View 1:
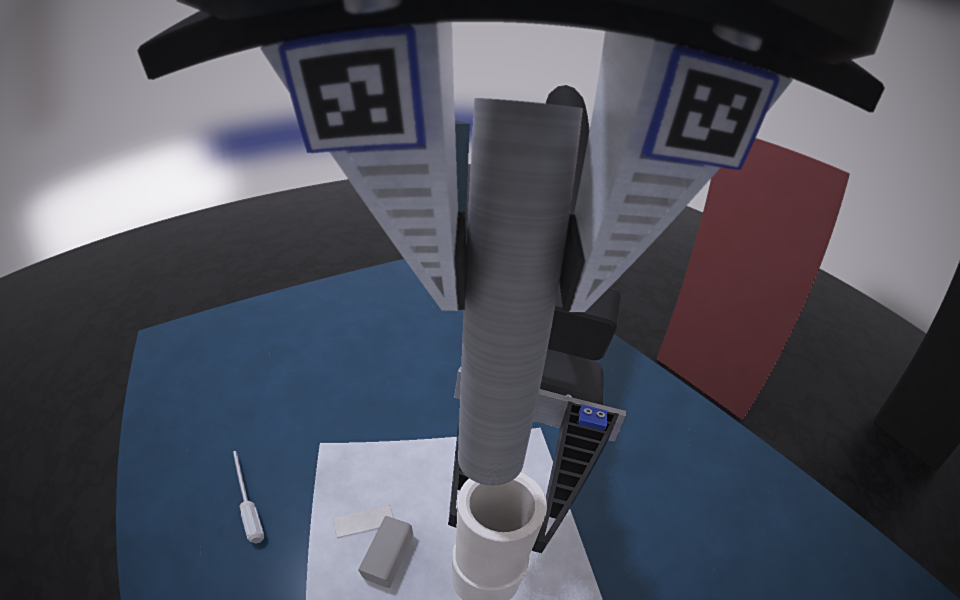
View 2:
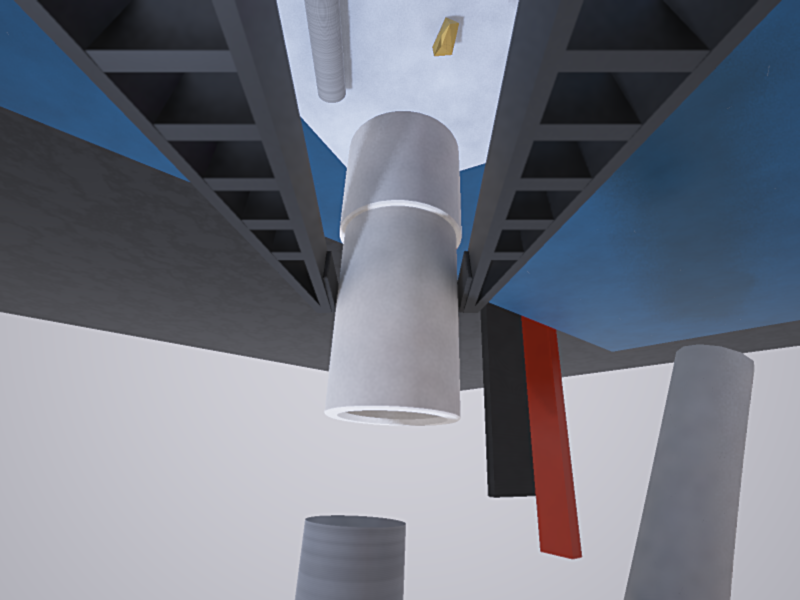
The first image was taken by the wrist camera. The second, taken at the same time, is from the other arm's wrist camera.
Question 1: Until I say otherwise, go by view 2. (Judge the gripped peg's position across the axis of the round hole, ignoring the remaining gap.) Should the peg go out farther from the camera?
Yes

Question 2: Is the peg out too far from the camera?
No

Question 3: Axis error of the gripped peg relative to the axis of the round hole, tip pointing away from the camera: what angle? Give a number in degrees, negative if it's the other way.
0

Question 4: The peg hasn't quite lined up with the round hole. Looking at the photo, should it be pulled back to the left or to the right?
It should be pulled back to the right.

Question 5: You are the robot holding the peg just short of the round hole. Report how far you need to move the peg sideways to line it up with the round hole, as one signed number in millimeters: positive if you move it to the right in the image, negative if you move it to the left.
+7.0 mm
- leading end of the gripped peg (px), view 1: (491, 459)
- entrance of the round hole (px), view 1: (502, 502)
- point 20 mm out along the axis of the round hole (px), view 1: (509, 471)
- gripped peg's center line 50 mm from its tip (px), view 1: (505, 335)
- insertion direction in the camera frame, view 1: [-0.06, 0.87, 0.49]
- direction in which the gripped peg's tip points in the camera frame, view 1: [-0.06, 0.87, 0.49]
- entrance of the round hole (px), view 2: (392, 418)
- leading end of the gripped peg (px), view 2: (356, 520)
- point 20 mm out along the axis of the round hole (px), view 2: (388, 511)
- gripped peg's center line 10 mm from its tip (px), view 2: (351, 575)
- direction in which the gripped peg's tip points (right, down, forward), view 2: [0.05, -0.91, 0.41]
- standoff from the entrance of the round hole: 22.0 mm
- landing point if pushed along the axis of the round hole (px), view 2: (363, 416)
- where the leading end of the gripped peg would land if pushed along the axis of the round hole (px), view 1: (486, 493)

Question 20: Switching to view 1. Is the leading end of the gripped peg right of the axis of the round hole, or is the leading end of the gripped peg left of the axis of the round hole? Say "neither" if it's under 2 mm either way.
left

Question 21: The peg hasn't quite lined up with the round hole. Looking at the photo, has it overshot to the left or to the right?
It has overshot to the left.
